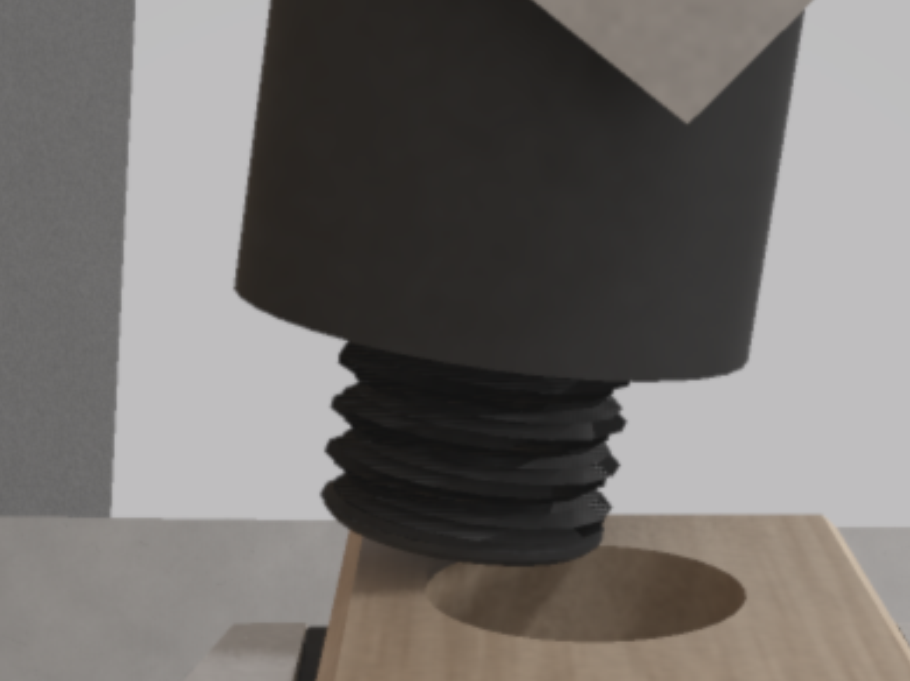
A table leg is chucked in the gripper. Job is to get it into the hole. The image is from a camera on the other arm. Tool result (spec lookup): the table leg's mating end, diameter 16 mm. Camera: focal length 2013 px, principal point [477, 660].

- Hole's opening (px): [585, 589]
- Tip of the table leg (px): [462, 523]
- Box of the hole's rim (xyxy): [426, 545, 746, 641]
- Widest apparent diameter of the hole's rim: 319 px
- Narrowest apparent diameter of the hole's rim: 97 px
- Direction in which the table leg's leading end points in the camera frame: [-0.14, 0.93, 0.34]
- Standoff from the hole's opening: 1.7 mm
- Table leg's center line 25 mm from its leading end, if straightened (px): [461, 44]
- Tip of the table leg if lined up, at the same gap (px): [586, 559]
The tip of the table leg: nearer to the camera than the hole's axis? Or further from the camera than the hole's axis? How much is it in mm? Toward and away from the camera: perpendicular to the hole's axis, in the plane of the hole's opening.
Further, 6.6 mm
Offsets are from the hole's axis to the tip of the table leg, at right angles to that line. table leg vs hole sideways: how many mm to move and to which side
6.5 mm, right
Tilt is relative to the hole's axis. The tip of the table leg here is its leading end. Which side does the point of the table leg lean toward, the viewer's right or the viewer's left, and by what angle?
The viewer's left, 8°
